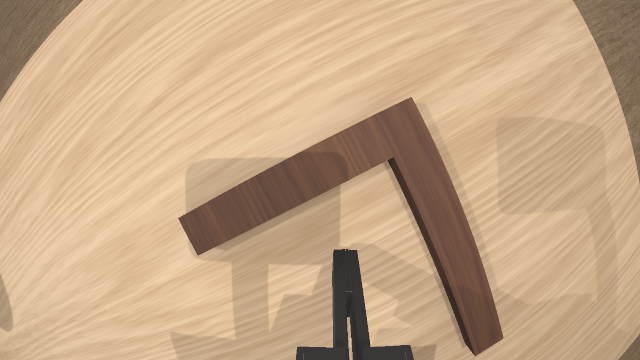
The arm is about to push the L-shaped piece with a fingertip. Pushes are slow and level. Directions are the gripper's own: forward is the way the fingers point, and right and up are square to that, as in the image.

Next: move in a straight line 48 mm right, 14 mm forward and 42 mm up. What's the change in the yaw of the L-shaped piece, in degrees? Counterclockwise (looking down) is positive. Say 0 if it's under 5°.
0
